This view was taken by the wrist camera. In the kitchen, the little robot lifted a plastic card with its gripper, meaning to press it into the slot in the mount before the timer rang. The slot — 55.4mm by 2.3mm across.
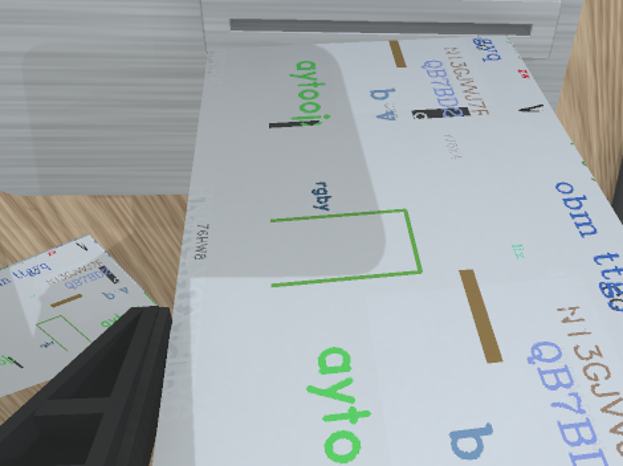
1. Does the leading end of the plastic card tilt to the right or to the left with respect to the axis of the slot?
Left

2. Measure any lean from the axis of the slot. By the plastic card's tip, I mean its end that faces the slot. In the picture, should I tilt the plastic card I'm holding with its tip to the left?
No

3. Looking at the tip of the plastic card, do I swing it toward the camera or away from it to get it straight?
Away

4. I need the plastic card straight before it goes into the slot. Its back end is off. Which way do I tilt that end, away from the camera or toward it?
Toward the camera.

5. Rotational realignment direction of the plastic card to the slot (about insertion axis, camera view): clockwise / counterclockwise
clockwise

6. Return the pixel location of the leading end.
(362, 43)

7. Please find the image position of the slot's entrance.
(383, 28)

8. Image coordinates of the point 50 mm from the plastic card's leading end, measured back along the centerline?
(410, 246)

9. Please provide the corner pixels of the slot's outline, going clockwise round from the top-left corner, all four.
(230, 19), (531, 25), (529, 36), (231, 31)

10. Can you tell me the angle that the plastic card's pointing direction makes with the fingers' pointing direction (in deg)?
6°

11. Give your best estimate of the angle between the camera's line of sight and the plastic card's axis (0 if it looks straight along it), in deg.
30°

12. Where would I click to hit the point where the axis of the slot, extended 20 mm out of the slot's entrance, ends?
(394, 82)

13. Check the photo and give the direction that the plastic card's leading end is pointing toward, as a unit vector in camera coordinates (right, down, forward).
[-0.14, -0.61, 0.78]

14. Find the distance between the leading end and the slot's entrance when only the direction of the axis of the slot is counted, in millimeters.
3.1 mm

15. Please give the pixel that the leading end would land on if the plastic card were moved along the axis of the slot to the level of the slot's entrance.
(361, 35)
